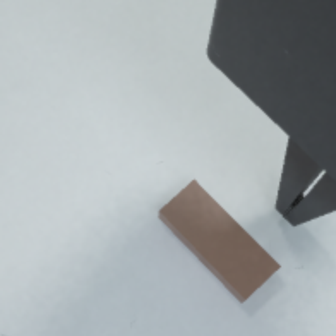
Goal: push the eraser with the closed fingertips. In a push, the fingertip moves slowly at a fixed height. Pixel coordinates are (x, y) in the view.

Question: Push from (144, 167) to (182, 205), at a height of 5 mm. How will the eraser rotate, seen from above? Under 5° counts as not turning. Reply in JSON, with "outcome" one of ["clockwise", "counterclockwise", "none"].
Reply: {"outcome": "none"}
